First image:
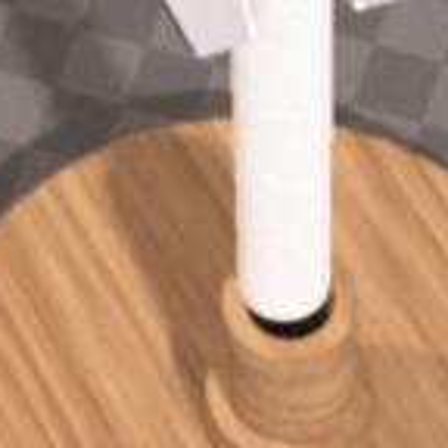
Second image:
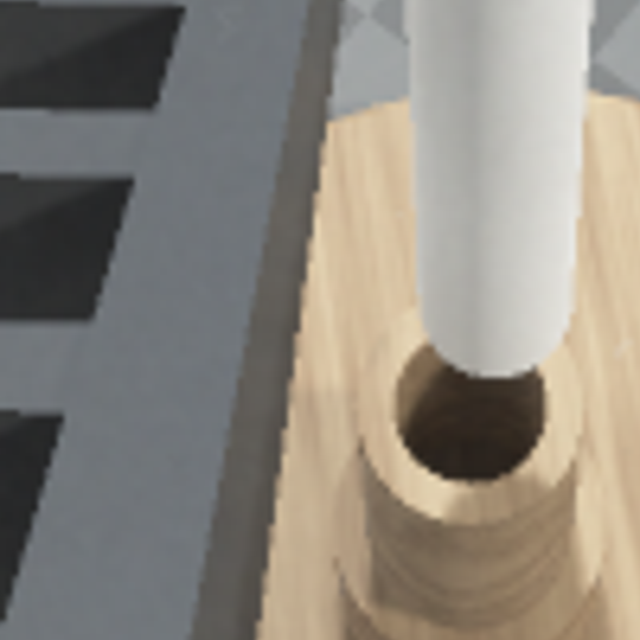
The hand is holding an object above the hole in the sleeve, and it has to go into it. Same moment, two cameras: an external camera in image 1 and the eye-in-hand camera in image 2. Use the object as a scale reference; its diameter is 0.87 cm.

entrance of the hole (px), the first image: [289, 299]
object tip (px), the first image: [284, 279]
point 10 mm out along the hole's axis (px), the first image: [289, 252]
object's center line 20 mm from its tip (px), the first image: [282, 179]
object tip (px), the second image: [494, 299]
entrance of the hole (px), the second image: [470, 404]
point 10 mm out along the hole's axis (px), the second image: [470, 338]
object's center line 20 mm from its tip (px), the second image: [497, 144]
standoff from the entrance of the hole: 9.5 mm
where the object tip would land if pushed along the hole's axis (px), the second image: [493, 364]
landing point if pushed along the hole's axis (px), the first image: [285, 323]

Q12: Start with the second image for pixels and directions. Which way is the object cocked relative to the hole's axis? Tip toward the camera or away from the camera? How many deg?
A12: 0°

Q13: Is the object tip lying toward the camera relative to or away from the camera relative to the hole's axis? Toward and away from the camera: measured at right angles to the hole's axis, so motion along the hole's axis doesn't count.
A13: away

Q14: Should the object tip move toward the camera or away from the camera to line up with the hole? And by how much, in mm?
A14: 2.4 mm toward
